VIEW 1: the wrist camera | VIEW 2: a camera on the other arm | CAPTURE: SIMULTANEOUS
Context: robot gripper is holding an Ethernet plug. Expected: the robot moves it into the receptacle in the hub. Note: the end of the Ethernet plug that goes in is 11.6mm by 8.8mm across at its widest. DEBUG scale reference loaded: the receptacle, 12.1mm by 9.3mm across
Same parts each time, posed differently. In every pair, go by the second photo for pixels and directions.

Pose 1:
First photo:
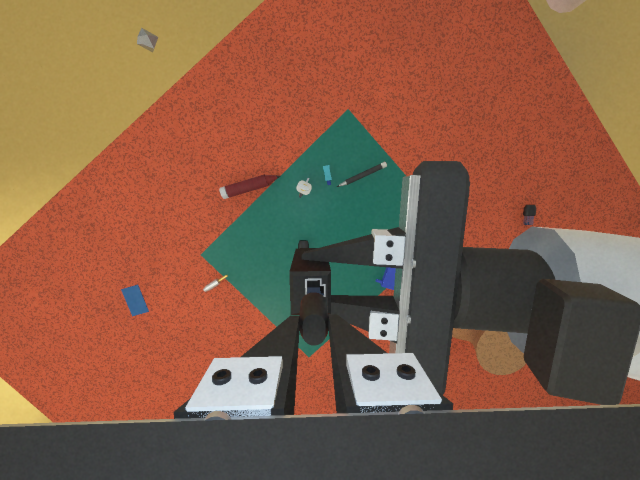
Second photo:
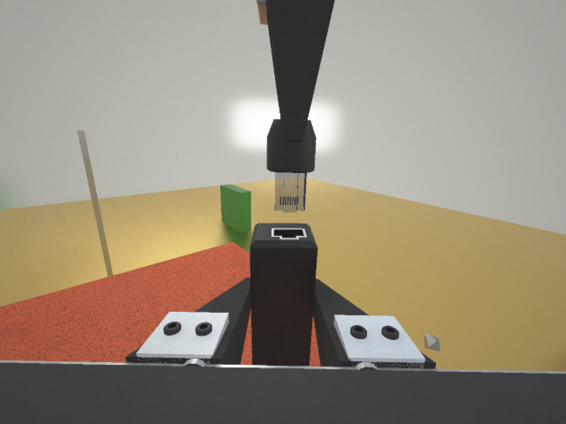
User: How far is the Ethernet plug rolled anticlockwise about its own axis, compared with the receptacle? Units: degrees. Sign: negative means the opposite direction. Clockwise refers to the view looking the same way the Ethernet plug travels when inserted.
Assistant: 0.0

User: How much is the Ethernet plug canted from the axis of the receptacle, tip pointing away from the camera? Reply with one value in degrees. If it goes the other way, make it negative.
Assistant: 0.0

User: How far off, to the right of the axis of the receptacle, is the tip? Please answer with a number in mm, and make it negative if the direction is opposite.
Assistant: 0.0
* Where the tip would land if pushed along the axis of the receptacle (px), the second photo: (288, 232)

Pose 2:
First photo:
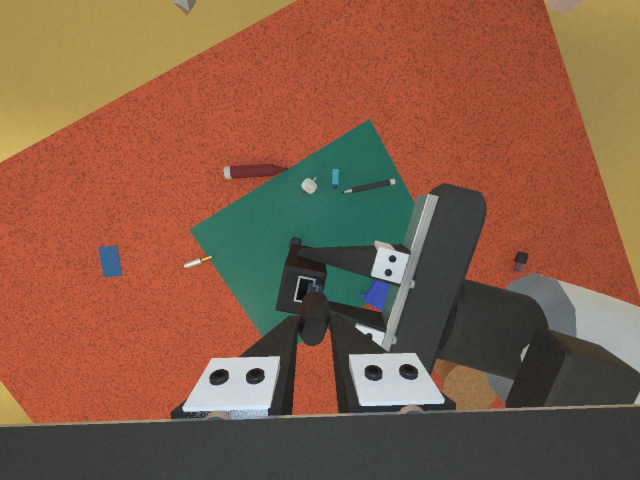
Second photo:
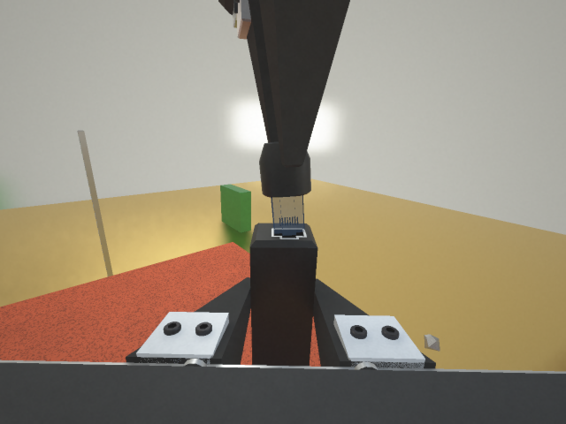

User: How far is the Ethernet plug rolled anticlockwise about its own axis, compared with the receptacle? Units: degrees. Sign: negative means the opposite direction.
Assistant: -2.1

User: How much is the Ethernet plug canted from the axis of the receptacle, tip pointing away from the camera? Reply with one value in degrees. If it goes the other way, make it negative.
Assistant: +1.9

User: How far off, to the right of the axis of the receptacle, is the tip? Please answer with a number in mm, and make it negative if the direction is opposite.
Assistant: +0.2
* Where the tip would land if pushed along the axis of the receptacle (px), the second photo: (289, 236)

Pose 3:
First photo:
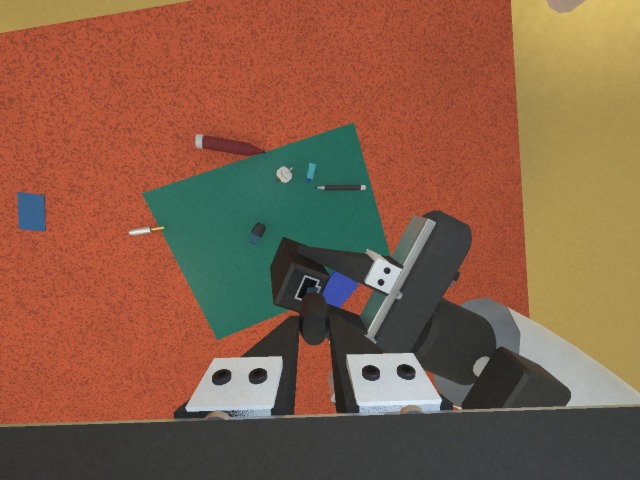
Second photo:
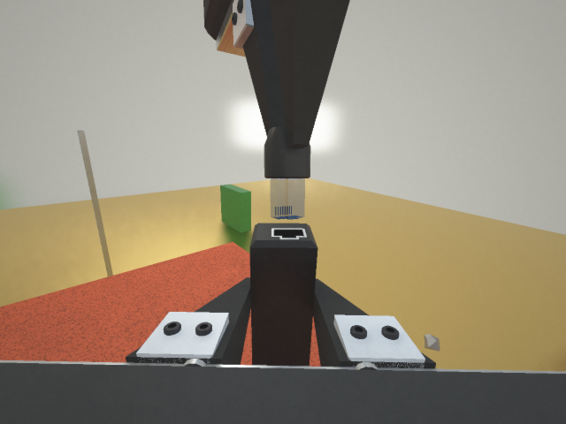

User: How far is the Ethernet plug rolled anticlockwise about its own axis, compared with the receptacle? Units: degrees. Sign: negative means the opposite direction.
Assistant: +24.5

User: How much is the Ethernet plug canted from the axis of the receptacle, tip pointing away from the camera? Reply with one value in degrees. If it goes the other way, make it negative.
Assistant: -10.5

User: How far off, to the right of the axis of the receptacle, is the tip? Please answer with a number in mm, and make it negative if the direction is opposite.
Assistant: -0.6
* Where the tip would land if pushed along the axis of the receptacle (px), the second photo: (286, 235)

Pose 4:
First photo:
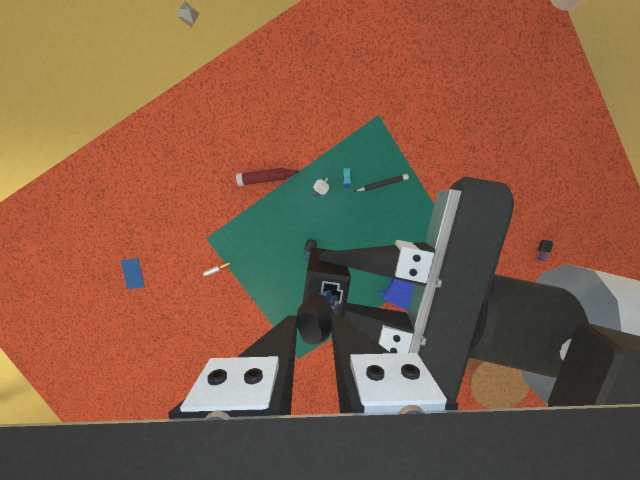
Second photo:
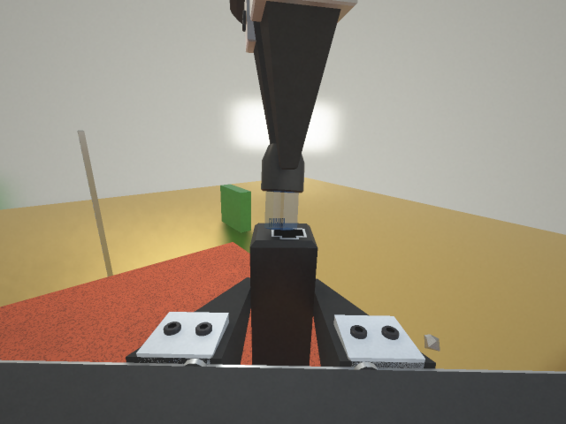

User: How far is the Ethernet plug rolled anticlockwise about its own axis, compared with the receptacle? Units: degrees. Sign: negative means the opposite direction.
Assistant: +29.8

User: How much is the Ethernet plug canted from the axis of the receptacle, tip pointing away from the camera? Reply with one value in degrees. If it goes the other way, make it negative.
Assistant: -15.6

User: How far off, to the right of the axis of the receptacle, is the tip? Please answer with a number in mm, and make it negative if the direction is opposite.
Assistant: -3.2
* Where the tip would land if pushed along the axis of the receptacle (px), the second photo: (280, 232)

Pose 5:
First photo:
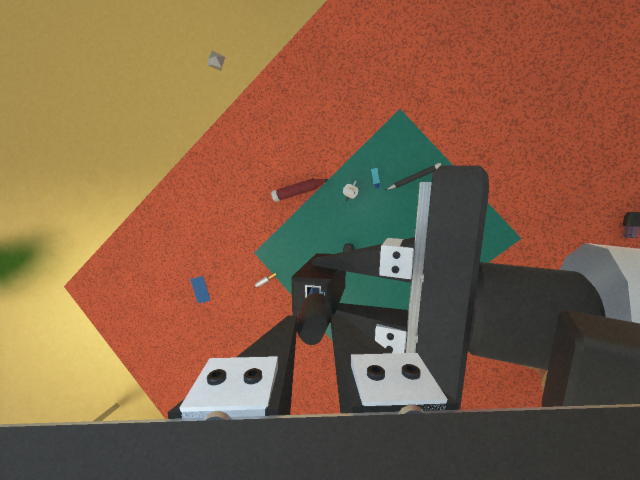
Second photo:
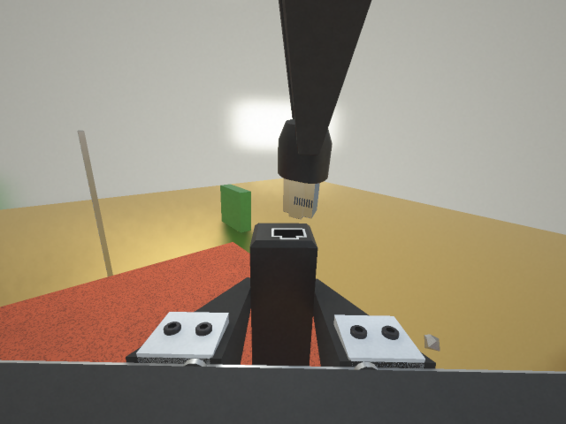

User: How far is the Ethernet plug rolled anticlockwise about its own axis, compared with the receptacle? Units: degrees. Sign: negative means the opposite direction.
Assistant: -24.9

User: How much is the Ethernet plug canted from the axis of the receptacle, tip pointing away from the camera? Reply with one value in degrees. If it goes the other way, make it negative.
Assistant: +14.2

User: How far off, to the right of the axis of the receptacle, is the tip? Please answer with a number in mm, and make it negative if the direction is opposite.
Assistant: +4.2
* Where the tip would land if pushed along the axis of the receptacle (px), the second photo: (298, 235)

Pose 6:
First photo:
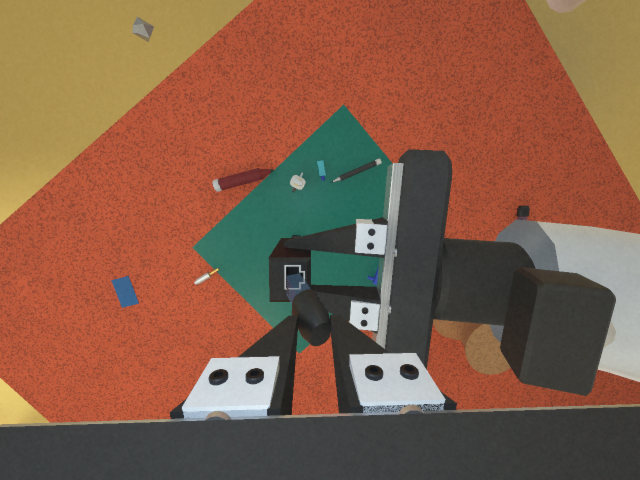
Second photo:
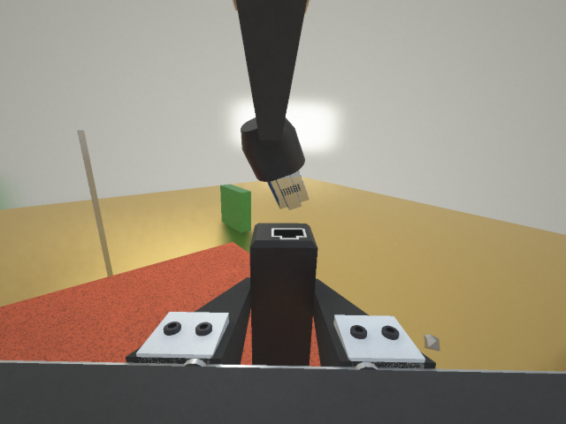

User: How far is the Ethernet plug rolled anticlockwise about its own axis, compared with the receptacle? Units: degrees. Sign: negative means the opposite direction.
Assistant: +1.3

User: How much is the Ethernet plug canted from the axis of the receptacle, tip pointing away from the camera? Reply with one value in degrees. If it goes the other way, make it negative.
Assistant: +26.6

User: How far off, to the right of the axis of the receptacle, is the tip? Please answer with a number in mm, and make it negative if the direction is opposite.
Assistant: +1.5
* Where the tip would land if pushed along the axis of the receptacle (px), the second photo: (292, 233)
